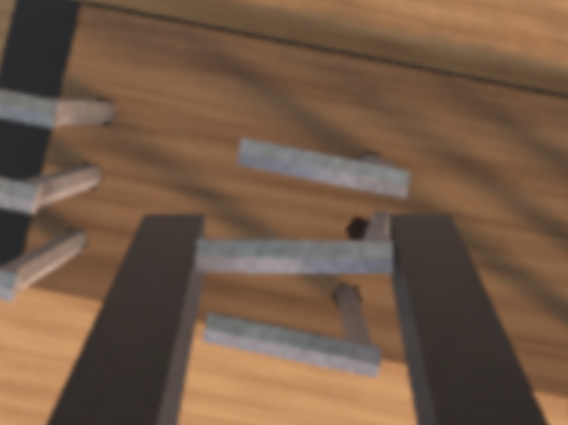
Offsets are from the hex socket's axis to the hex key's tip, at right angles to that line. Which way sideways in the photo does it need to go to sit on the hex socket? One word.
left

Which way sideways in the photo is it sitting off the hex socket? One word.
right

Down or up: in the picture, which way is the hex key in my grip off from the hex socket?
up

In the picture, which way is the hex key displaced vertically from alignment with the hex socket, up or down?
Up

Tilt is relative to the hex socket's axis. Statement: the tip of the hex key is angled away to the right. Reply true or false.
true

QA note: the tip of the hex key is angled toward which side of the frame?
Right

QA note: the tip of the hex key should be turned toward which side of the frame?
Left
